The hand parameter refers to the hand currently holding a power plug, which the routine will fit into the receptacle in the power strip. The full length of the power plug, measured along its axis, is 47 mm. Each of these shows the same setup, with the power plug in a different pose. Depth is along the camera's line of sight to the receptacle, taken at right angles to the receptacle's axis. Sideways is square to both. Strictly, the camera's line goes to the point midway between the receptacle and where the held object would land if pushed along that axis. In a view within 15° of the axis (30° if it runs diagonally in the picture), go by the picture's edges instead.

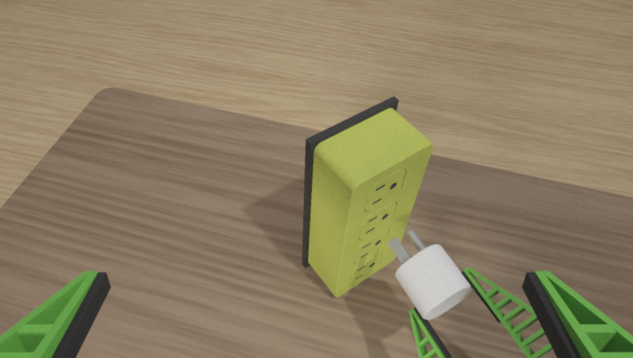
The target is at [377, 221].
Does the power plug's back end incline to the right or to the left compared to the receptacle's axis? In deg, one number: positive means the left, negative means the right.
8

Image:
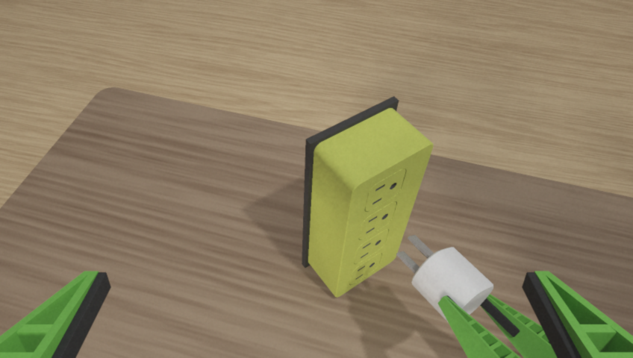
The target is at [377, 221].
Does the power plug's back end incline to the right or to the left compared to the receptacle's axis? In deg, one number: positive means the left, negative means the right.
-2
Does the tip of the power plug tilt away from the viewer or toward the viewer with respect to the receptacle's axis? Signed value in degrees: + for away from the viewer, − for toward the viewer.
2
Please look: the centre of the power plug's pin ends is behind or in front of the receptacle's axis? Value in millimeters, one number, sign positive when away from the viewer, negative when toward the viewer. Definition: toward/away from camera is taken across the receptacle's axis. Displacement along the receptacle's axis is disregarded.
-10.6

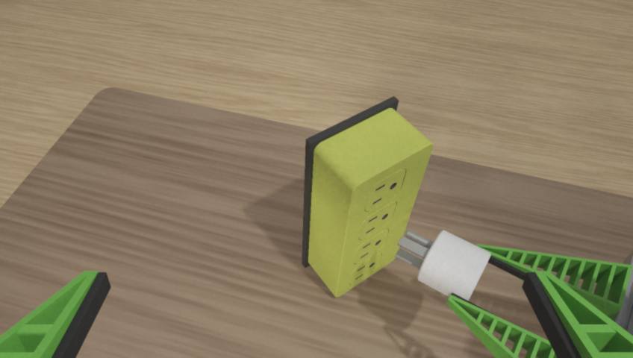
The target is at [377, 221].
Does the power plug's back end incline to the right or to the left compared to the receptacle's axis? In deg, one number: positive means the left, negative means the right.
-20
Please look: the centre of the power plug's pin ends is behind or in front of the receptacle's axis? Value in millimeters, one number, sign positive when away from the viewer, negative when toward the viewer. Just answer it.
-4.0

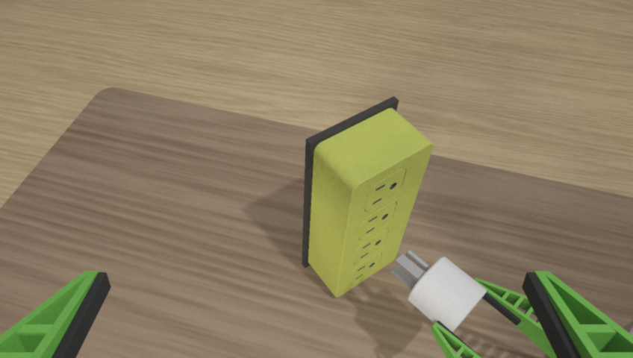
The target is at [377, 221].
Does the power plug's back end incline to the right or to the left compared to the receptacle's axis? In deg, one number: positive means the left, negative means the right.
-8
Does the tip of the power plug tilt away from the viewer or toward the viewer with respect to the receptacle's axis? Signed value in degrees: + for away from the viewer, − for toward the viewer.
-5
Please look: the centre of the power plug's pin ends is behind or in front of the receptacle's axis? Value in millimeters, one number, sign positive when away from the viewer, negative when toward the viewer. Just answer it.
-2.2

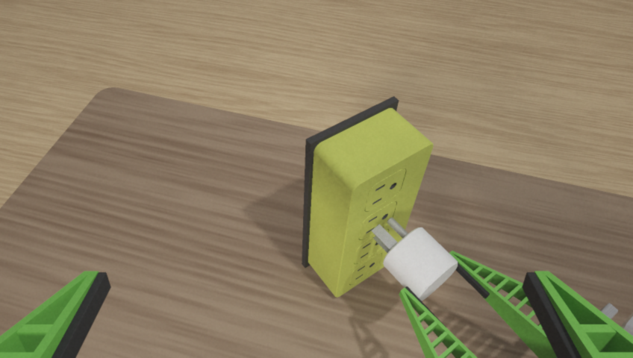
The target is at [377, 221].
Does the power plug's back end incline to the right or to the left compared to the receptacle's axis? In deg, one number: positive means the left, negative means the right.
-1
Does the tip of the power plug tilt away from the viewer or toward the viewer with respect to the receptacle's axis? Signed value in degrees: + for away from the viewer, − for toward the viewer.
-2
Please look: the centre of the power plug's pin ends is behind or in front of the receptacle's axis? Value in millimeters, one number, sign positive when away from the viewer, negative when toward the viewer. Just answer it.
0.0

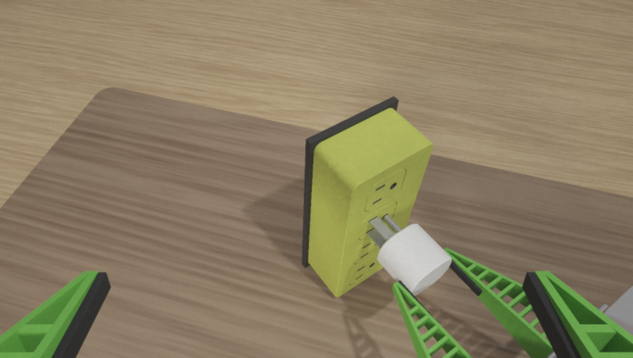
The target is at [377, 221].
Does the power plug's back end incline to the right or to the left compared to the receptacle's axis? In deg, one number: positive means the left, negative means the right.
0
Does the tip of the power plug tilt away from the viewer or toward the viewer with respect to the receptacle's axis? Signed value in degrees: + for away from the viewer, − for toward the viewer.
0
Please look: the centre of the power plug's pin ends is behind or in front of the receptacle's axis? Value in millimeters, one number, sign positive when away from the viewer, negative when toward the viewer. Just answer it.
0.0

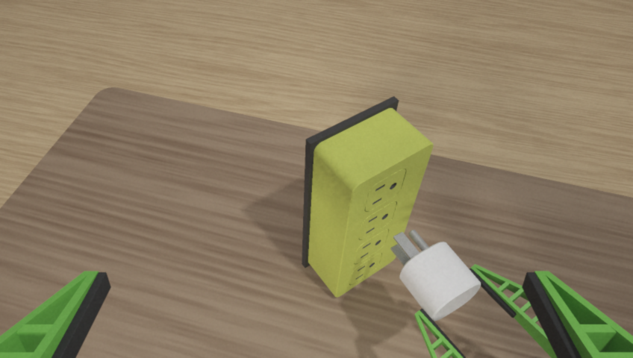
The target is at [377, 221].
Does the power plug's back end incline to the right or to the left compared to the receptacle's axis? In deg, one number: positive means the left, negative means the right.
4
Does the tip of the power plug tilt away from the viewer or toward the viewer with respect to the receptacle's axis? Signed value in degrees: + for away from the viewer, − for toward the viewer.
3
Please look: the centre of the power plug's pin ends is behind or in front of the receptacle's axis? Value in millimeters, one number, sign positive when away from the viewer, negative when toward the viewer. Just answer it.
-9.9

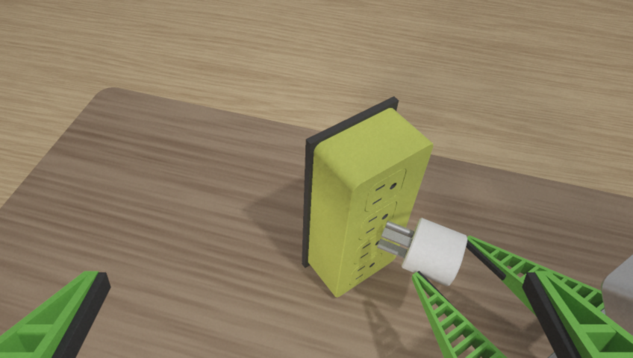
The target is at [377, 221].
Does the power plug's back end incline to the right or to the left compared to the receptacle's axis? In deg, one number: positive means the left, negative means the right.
-25
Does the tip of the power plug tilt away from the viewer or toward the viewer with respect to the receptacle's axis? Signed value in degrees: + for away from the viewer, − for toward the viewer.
-19
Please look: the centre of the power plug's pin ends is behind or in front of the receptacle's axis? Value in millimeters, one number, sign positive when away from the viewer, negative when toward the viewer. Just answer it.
0.4
